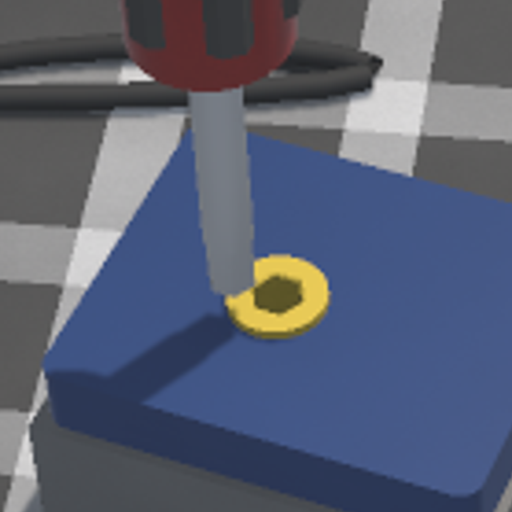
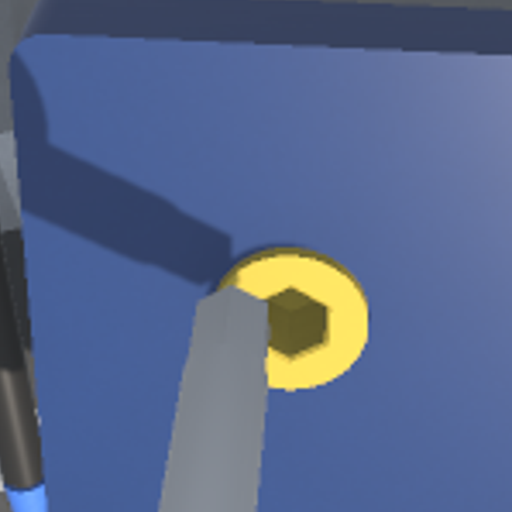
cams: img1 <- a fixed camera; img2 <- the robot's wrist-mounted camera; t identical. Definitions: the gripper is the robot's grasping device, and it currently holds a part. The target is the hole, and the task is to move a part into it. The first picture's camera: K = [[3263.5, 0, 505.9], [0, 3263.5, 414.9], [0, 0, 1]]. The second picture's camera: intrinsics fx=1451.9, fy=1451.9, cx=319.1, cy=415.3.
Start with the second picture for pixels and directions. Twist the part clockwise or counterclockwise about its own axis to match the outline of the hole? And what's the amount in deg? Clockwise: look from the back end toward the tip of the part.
clockwise, 3°

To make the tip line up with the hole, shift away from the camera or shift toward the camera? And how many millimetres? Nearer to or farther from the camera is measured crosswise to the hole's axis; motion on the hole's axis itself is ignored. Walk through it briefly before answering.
The second picture: tip at [234, 316], hole at [289, 324]
The first picture: tip at [232, 281], hole at [277, 293]
Let g be the gap along the axis, d the offset away from the second picture's camera, and s the offset to the right in the second picture
s ≈ -5.4 mm
In the second picture it looks -0.5 mm out along the axis: 0.54 g + 0.84 d + 0.03 s = -0.5
In the first picture it looks 2.4 mm out along the axis: 0.68 g - 0.36 d + 0.64 s = 2.4
Solving: g = 6.3 mm, d = -4.4 mm
So: away, 4.4 mm

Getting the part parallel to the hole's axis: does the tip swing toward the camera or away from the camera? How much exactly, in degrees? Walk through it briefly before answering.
If it were straight, the part would be seen about 32° from end-on
It's seen about 34° from end-on
Its back end leans 34 - 32 = 2° away from the camera, so its tip points toward the camera
So: away, 2°
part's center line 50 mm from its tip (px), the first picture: [211, 36]
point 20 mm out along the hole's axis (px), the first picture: [269, 200]
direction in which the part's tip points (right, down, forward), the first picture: [-0.01, 0.63, 0.77]
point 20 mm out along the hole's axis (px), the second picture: [283, 448]
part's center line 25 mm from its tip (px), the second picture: [210, 489]
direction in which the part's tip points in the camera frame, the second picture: [0.03, -0.60, 0.80]
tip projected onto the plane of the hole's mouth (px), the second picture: [237, 281]
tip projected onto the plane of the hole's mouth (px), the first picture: [235, 309]
